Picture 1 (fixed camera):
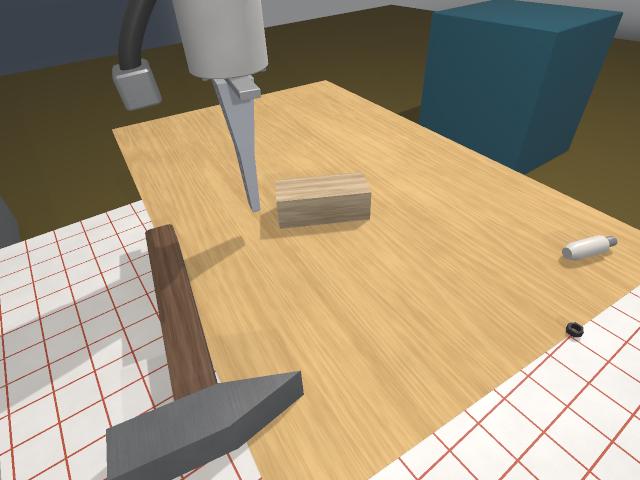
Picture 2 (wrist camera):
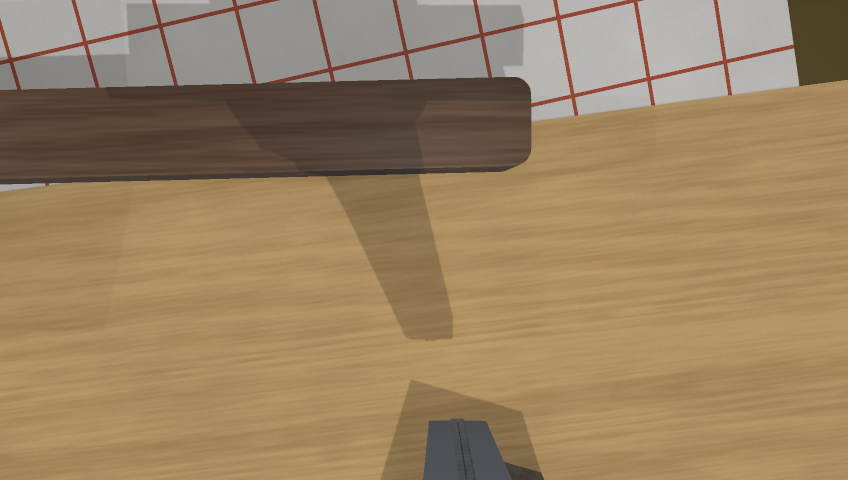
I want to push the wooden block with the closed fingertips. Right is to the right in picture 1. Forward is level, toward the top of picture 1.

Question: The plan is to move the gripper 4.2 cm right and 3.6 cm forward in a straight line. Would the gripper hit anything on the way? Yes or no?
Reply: Yes
